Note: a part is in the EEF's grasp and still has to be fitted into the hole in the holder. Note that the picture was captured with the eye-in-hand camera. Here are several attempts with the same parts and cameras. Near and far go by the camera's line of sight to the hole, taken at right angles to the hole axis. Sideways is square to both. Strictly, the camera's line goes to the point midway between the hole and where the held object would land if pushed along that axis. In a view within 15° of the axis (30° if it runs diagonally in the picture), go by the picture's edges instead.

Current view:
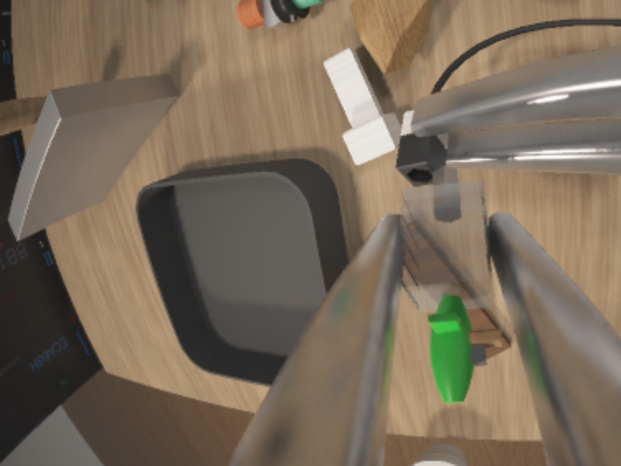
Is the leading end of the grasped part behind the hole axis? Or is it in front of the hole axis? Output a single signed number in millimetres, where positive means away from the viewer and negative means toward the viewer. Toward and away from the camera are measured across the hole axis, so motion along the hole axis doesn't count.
-4
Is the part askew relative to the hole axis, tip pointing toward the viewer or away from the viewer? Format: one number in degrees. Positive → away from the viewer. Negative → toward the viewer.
6.3
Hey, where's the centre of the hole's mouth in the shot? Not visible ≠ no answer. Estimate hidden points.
[420, 175]
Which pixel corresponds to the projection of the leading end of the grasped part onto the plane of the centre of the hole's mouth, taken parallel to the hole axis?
[446, 172]

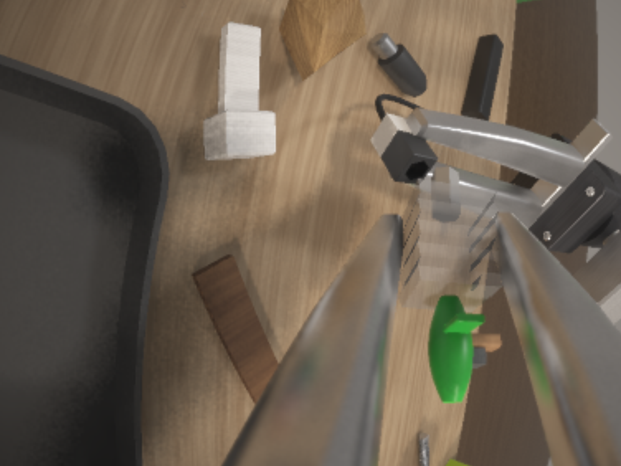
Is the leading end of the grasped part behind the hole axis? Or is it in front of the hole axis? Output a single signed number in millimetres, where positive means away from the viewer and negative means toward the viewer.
-5
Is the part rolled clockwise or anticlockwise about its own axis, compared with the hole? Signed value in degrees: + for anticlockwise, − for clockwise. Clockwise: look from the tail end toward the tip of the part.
22.0
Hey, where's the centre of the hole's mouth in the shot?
[417, 170]
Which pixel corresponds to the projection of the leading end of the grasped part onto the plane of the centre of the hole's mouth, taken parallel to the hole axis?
[429, 151]

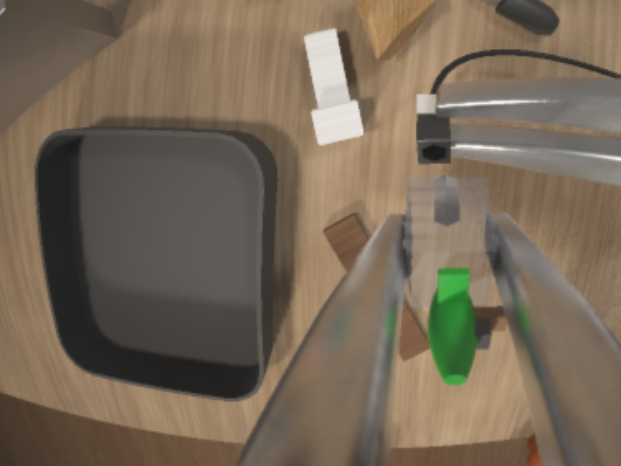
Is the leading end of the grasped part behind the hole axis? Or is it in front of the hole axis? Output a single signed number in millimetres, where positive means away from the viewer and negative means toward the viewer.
1
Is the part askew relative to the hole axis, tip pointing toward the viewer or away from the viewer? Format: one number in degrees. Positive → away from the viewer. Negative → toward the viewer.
18.0
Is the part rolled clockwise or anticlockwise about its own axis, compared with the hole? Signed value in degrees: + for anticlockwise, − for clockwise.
-1.2
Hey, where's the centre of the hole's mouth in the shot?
[434, 153]
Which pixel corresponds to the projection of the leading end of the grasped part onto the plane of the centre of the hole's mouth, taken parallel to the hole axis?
[444, 154]

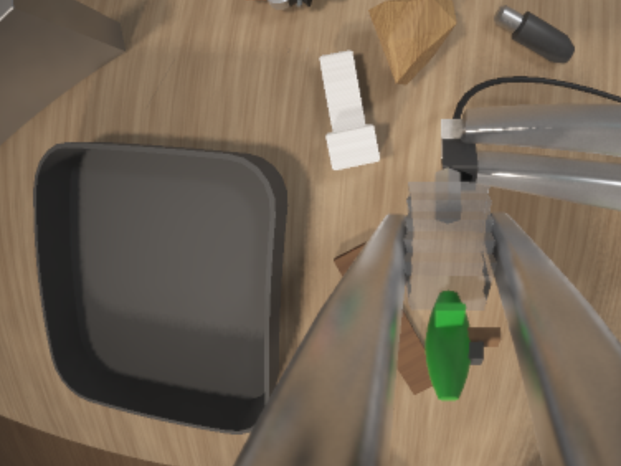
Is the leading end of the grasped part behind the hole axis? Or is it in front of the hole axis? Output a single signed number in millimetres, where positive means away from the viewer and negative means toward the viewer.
-5
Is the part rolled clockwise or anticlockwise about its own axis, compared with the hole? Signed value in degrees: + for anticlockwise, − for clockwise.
-0.4
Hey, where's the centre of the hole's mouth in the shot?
[459, 179]
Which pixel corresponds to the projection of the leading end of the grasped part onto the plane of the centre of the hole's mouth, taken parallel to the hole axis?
[447, 170]

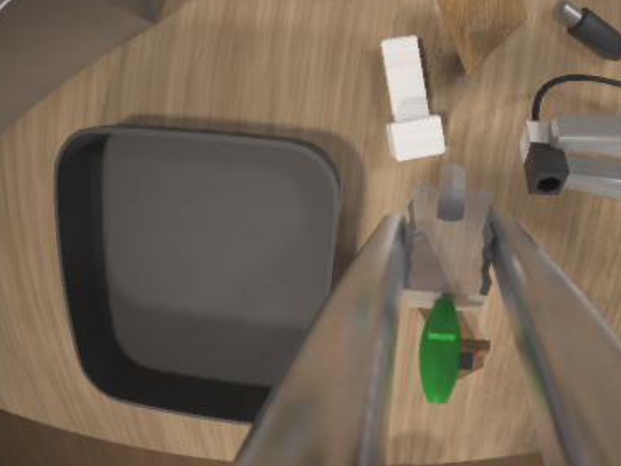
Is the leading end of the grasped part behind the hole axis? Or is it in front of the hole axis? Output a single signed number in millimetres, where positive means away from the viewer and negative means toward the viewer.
-16
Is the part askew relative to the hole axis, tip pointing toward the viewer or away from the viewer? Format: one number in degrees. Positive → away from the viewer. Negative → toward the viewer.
-5.9
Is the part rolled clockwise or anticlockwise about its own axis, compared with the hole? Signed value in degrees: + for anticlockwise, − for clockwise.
1.4
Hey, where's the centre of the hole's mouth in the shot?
[548, 184]
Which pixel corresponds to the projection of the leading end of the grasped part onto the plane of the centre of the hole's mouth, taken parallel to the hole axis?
[452, 167]

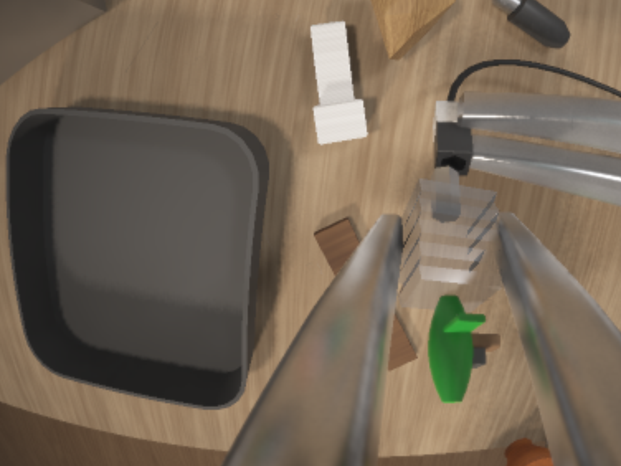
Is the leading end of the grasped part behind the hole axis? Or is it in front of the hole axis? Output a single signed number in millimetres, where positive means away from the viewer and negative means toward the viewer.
-2
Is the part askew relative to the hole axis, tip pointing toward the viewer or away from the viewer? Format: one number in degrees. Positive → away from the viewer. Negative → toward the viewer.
0.0
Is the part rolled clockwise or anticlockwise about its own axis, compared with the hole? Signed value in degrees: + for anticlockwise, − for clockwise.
-12.3
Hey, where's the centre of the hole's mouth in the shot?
[453, 164]
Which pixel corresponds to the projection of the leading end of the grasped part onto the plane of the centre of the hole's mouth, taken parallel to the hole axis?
[444, 160]

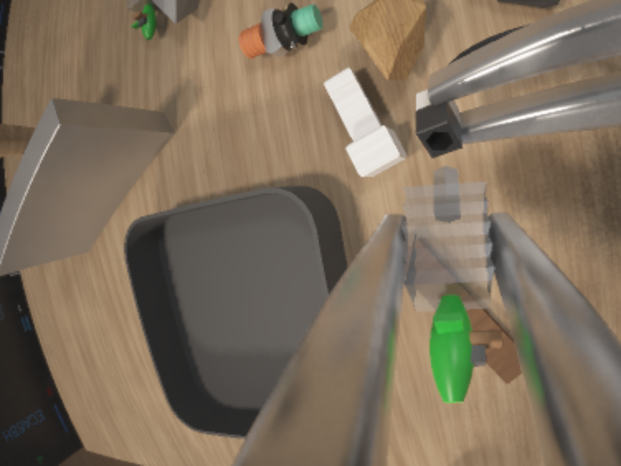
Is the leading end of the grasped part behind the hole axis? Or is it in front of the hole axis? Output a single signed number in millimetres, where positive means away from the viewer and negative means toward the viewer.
3
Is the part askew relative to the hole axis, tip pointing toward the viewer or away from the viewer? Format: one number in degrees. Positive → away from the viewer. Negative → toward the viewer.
-7.7
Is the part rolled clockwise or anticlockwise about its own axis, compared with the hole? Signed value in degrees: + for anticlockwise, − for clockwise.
-19.5
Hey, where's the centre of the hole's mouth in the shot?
[439, 141]
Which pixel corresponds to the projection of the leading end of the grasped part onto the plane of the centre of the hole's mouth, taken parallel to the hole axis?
[444, 148]
